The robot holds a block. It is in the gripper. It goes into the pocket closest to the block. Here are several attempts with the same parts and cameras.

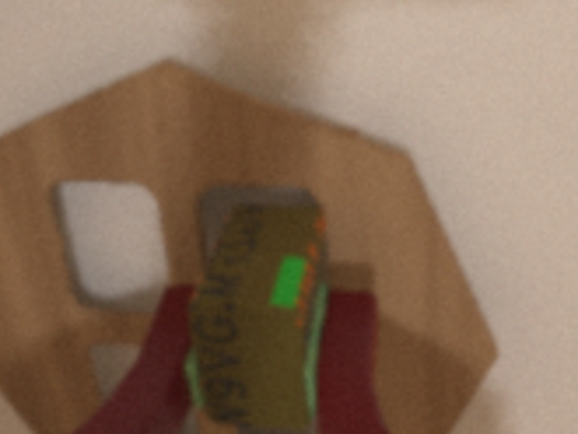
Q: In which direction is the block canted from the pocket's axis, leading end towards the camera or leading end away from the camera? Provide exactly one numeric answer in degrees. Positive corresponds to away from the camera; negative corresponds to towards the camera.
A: -0.2
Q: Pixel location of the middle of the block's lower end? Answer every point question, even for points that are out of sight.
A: (281, 264)
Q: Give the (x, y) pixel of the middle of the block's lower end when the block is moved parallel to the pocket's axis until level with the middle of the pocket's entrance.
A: (282, 261)
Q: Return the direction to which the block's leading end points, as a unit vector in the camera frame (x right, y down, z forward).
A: [0.01, -0.41, 0.91]

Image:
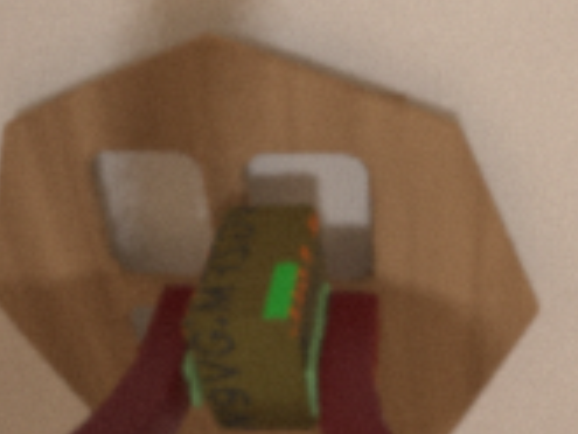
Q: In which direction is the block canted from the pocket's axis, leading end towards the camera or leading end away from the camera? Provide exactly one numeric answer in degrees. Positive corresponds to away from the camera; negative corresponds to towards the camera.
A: 1.8
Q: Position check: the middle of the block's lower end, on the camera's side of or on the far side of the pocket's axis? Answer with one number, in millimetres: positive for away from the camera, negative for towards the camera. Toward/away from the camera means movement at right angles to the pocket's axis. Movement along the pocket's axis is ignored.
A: 4.4
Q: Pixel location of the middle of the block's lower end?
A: (279, 260)
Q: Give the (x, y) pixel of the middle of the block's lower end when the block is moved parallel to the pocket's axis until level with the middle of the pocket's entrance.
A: (283, 241)
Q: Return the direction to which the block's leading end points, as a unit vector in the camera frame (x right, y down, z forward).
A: [0.01, -0.49, 0.87]
